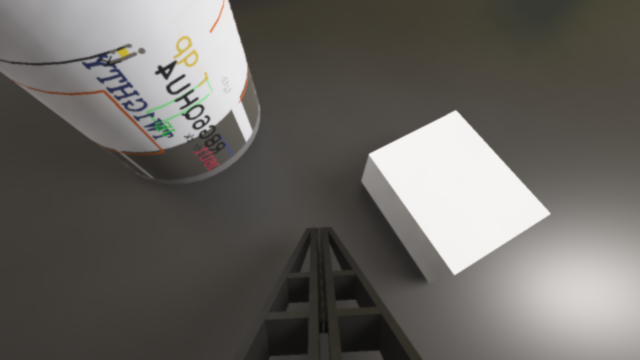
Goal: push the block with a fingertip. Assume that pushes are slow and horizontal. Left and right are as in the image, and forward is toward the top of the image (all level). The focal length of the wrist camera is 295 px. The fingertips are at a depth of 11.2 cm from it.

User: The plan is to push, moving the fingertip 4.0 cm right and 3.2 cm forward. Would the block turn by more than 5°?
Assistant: Yes.

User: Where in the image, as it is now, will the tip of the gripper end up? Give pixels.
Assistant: (414, 157)

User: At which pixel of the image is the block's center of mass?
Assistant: (442, 195)

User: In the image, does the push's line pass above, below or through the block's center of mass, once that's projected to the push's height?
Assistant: Above it
